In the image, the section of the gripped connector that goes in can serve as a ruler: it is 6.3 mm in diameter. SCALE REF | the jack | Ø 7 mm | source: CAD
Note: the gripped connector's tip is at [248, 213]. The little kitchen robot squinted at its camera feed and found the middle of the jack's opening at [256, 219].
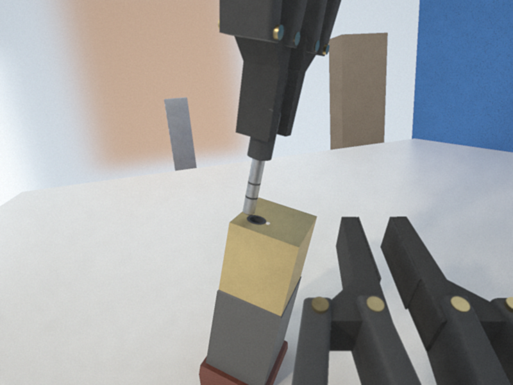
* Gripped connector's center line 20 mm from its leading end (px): [255, 176]
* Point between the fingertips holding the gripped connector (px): [264, 133]
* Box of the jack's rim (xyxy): [249, 216, 263, 223]
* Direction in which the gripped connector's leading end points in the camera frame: [-0.18, 0.91, 0.38]
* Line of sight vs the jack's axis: 63°
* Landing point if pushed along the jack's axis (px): [247, 218]
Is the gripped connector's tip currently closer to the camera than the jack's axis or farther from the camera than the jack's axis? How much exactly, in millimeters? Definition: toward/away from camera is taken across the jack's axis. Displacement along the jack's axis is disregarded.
0 mm
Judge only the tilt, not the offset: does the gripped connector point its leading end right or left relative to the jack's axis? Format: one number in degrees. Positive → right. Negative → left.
-1
